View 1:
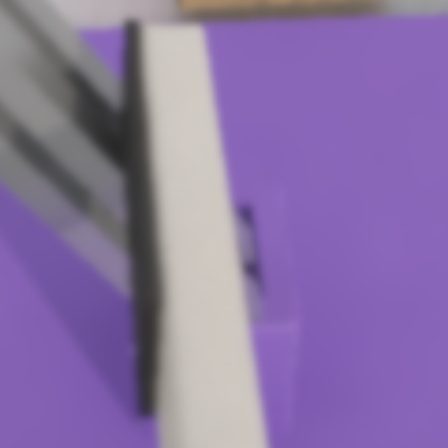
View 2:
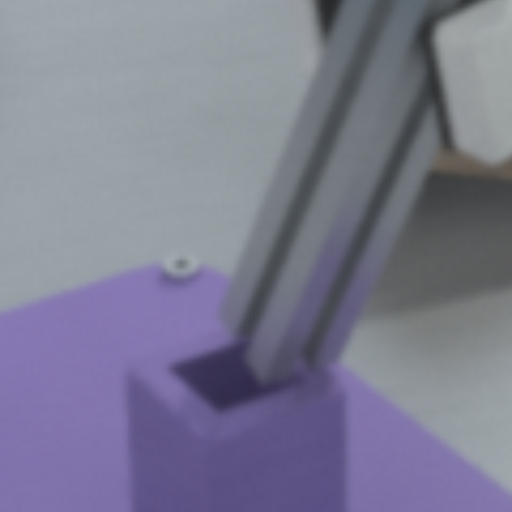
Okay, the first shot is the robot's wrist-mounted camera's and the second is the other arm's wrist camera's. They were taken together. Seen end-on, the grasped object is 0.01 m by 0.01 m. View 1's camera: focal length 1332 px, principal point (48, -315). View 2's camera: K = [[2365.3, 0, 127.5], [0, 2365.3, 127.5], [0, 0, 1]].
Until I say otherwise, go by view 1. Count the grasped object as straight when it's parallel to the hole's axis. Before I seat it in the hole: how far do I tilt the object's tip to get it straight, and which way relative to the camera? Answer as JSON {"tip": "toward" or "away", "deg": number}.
{"tip": "toward", "deg": 8}

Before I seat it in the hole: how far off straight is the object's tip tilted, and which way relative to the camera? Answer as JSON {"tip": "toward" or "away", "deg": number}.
{"tip": "away", "deg": 8}

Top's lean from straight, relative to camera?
8° toward the camera.

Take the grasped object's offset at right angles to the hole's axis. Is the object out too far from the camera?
No

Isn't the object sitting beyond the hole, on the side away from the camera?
No

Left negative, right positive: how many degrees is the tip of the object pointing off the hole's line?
22°

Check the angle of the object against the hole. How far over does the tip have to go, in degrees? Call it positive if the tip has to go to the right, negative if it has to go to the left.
-22°
